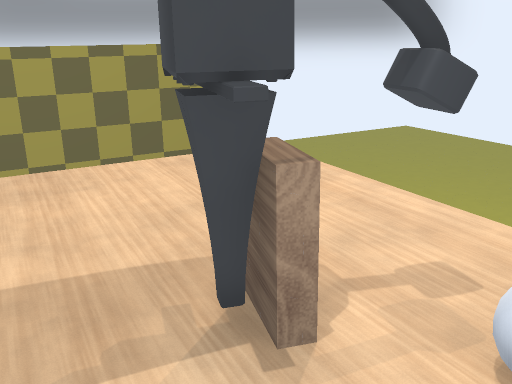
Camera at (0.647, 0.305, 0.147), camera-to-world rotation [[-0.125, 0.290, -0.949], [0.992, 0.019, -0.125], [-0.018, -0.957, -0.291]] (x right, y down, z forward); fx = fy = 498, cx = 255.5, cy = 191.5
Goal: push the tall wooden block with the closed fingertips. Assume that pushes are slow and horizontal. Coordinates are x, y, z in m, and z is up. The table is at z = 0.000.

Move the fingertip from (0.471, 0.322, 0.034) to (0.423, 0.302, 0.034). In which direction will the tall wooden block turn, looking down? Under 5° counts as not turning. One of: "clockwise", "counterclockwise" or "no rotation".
no rotation
